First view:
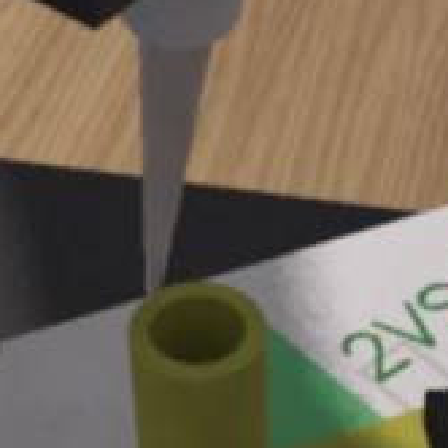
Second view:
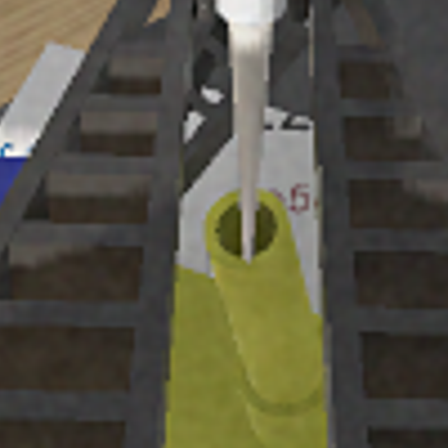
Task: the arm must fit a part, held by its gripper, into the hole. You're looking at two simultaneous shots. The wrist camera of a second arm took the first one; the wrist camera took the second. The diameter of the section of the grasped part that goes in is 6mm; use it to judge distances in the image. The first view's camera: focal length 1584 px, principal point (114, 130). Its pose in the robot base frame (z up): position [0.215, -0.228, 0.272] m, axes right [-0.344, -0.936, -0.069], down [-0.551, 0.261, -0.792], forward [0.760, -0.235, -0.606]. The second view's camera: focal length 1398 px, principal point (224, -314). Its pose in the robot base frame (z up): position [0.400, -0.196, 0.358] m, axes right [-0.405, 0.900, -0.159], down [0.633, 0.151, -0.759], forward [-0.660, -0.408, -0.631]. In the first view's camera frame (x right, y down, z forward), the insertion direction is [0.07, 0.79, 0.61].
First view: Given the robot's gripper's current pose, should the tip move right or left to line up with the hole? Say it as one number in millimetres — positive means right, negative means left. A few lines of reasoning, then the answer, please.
Tip at (152, 295), hole at (197, 329)
Gap along the axis ≈ 1.3 mm
Pushed straight in, it lands at (153, 305)
Its miss has a component of 42.1 px left
Scale that way ≈ 10.68 px/mm
Offset = 42.1 / 10.68 = 3.9 mm
=> 3.9
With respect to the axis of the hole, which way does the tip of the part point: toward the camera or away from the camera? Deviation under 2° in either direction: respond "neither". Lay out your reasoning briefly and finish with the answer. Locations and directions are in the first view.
Tip at (152, 295)
30 mm back along its center line: (168, 112)
If it were straight, that would be at (133, 32)
The difference has a component of 66.4 px toward the camera
At about 7.12 px/mm, that's 66.4 / 7.12 = 9.3 mm
Its upper end leans asin(9.3 / 30) = 18° that way, so its tip points away from the camera
=> Away
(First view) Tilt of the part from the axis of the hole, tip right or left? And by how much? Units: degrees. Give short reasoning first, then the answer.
Tip at (152, 295)
30 mm back along its center line: (168, 112)
If it were straight, that would be at (133, 32)
The difference has a component of 30.9 px right
At about 12.41 px/mm, that's 30.9 / 12.41 = 2.5 mm
Its upper end leans asin(2.5 / 30) = 5° that way, so its tip points left
=> 5° left
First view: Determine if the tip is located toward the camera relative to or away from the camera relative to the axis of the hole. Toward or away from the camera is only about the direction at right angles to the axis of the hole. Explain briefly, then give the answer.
The first view: tip at (152, 295), hole at (197, 329)
The second view: tip at (248, 258), hole at (246, 228)
Let g be the gap along the axis, d the offset away from the first view's camera, and s the offset to the right in the first view
s ≈ -3.9 mm
In the first view it looks 3.4 mm out along the axis: 0.71 g + 0.7 d + 0.01 s = 3.4
In the second view it looks -3.9 mm out along the axis: 0.5 g - 0.46 d + 0.73 s = -3.9
Solving: g = 1.2 mm, d = 3.6 mm
=> Away
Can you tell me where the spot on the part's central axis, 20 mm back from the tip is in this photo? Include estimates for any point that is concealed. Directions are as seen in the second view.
(249, 148)
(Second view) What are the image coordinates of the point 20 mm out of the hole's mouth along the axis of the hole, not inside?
(224, 153)
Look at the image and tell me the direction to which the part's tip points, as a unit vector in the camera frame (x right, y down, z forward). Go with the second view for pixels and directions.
[0.00, 0.92, 0.40]
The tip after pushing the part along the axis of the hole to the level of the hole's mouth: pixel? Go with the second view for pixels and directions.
(249, 262)
